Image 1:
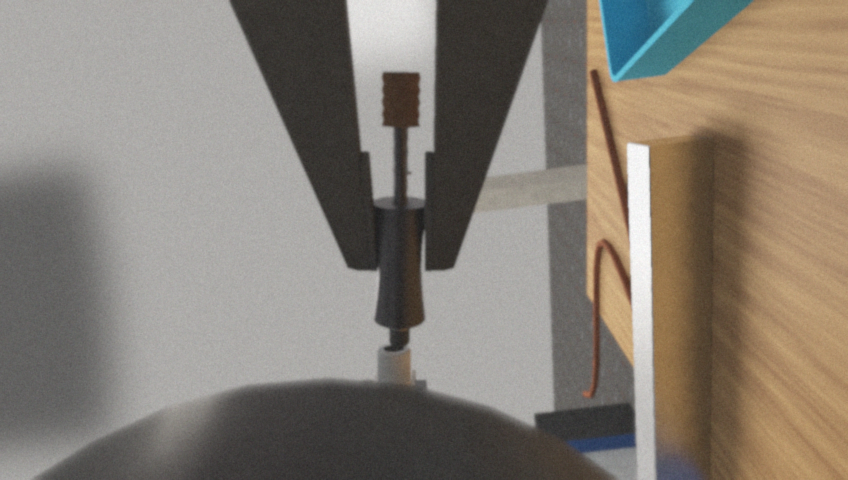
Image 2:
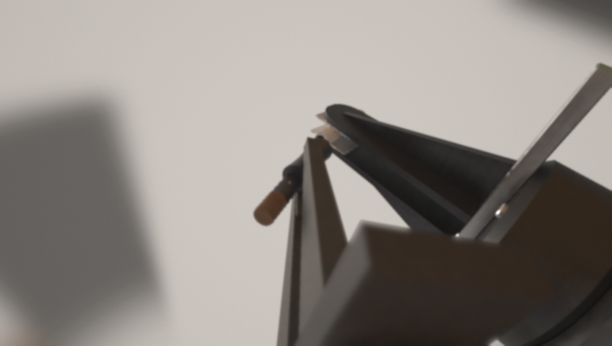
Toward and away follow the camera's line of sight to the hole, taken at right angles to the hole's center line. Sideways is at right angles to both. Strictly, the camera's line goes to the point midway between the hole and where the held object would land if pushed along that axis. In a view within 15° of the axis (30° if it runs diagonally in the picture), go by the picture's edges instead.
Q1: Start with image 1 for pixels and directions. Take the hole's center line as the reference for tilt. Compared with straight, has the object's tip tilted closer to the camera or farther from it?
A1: Farther from the camera.

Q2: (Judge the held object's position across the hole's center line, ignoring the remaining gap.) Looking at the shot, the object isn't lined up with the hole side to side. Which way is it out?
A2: Right

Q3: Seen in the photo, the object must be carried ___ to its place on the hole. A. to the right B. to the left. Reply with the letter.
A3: B

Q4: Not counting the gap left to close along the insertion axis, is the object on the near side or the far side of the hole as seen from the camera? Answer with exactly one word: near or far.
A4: near
